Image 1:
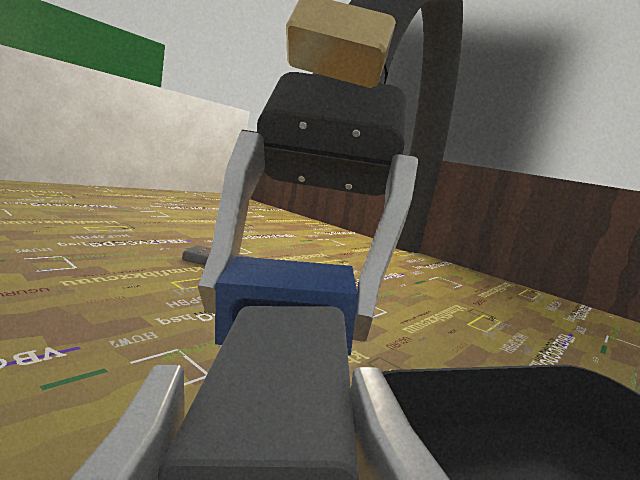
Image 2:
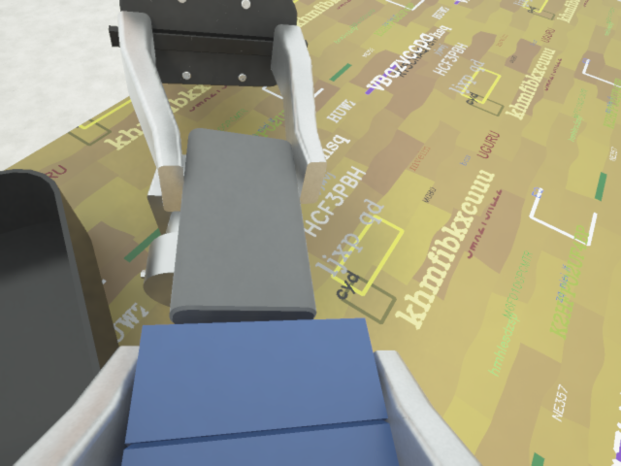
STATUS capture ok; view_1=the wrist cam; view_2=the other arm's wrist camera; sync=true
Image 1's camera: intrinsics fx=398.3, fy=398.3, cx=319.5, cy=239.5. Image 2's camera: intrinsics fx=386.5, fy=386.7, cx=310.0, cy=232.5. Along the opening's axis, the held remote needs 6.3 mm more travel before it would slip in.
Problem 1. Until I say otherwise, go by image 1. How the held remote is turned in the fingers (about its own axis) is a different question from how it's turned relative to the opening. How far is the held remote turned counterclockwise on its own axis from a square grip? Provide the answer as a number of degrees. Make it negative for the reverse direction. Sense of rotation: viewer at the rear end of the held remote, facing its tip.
5
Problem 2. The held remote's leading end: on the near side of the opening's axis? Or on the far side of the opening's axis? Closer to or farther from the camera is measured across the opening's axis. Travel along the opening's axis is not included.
near side
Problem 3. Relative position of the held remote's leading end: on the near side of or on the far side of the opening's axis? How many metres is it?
near side, 0.004 m
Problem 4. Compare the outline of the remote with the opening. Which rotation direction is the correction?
Clockwise
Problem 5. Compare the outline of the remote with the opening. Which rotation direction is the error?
Counterclockwise
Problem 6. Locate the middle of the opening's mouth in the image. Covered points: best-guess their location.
(284, 319)
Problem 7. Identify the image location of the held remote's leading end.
(291, 319)
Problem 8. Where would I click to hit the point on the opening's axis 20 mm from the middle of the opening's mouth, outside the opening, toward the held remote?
(279, 342)
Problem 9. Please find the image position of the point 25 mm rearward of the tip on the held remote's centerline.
(284, 350)
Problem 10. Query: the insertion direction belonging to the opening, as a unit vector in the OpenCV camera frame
[0.02, -0.25, 0.97]
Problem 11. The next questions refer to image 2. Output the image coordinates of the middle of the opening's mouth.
(256, 343)
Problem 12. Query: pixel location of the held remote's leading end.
(246, 319)
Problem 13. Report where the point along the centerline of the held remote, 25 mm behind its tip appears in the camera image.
(244, 252)
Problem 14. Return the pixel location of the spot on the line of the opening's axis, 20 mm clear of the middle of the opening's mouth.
(254, 285)
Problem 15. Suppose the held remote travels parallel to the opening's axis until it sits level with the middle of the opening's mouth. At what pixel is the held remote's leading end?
(246, 338)
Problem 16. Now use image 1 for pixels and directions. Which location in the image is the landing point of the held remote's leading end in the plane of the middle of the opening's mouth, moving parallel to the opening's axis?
(292, 313)
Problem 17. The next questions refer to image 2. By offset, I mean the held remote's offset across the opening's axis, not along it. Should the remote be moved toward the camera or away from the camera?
away from the camera
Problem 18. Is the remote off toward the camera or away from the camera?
toward the camera
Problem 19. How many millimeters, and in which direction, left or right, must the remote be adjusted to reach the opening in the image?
3 mm, right
